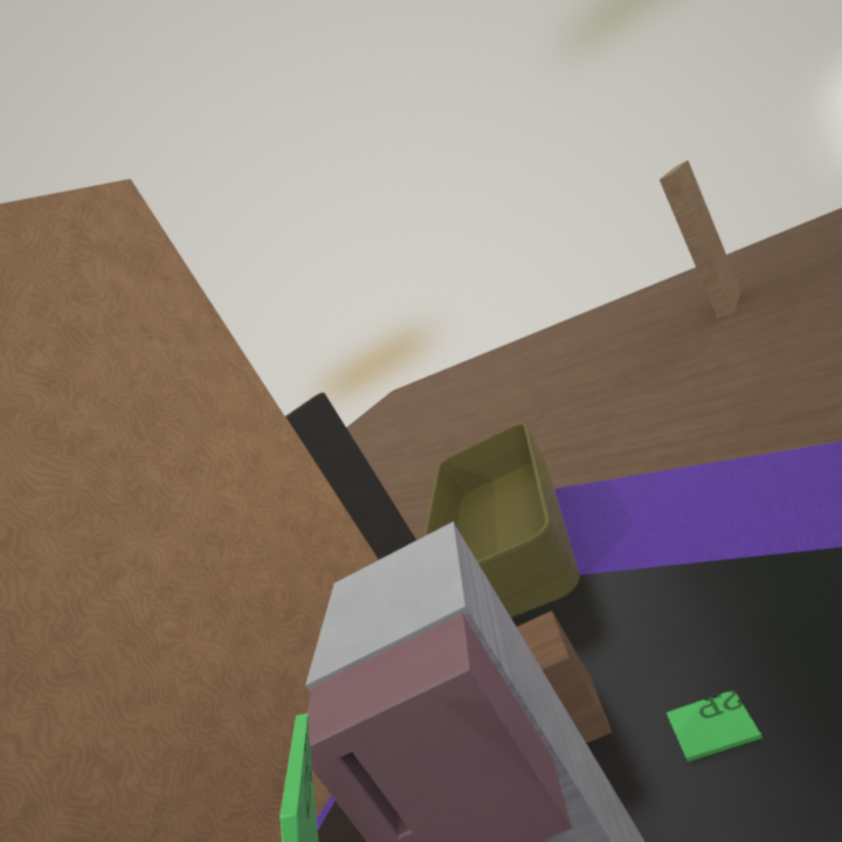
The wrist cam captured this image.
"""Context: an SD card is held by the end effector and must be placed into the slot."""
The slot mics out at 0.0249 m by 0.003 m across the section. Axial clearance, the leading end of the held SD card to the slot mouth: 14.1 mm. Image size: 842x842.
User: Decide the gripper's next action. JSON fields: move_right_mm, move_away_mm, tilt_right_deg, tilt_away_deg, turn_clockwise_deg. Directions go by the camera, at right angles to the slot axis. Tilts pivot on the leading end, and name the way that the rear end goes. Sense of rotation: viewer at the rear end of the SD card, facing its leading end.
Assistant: {"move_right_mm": 13.8, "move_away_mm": 17.8, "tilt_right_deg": -6, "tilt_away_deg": 23, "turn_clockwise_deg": -25}
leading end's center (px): (307, 783)
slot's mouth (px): (375, 796)
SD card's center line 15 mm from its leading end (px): (303, 833)
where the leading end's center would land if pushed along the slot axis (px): (321, 721)
